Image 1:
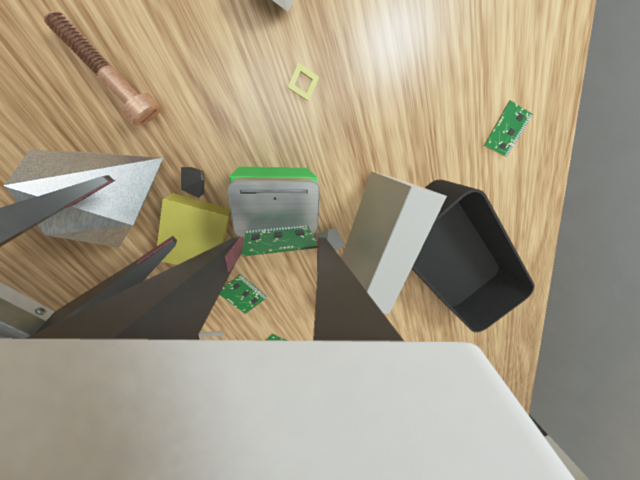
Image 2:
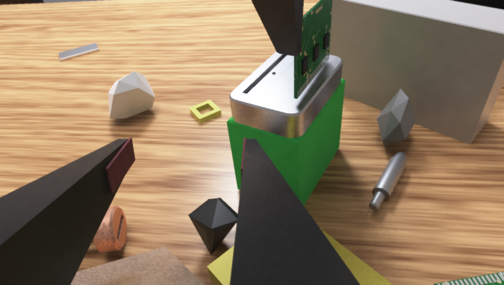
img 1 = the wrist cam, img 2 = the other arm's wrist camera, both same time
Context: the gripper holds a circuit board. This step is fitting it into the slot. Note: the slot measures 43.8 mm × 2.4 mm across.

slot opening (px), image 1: (274, 192)
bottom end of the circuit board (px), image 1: (277, 228)
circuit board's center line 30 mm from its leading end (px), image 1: (280, 247)
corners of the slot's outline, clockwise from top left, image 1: (239, 190), (307, 190), (307, 193), (240, 193)
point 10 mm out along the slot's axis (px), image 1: (274, 195)
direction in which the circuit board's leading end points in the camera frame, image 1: [-0.23, -0.41, 0.88]
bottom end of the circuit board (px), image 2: (312, 77)
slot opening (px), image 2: (266, 72)
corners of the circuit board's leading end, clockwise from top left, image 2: (325, 58), (328, 59), (297, 99), (294, 98)
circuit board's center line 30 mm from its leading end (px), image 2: (314, 16)
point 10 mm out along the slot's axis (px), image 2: (265, 54)
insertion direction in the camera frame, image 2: [0.09, 0.76, 0.64]
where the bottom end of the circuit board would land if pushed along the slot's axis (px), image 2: (312, 80)
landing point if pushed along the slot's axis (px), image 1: (277, 227)
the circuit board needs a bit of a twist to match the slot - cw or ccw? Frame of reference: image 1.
cw
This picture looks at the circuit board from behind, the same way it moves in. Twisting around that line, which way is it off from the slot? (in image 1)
Counterclockwise.
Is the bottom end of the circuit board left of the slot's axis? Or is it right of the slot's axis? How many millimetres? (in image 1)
right, 0.5 mm
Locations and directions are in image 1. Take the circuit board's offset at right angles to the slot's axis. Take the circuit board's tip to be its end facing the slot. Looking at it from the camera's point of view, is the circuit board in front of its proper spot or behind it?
behind
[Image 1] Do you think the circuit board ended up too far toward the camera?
No
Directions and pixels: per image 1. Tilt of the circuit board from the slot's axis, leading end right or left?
left
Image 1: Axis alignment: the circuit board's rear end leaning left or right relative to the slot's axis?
right
